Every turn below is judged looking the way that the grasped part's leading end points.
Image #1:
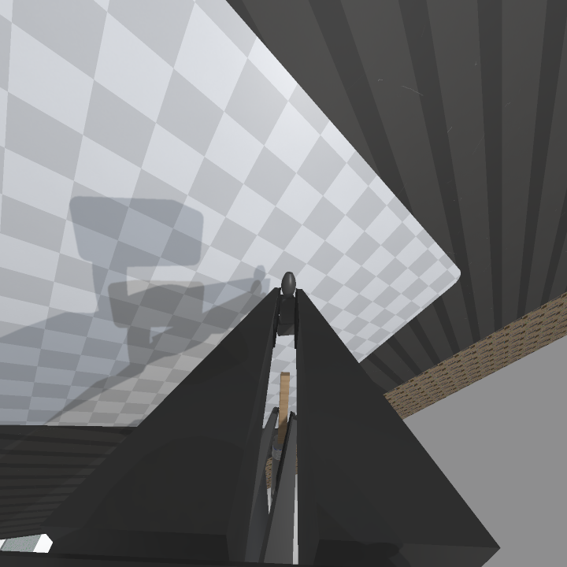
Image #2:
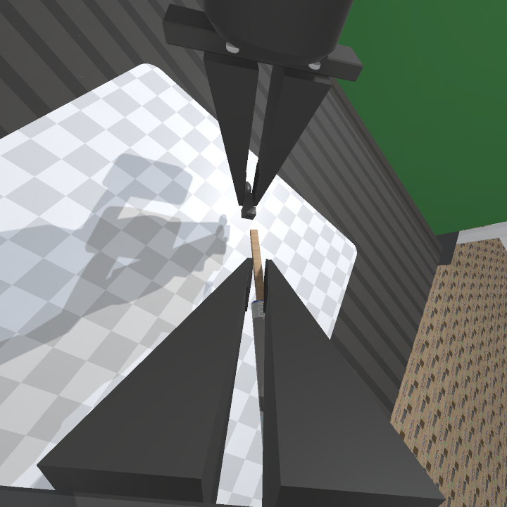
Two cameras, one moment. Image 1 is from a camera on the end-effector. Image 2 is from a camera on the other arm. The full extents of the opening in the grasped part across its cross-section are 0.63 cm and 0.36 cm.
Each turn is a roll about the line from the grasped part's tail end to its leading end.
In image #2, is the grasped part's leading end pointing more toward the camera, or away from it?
Toward
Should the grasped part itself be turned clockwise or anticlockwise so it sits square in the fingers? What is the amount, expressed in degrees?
14° clockwise
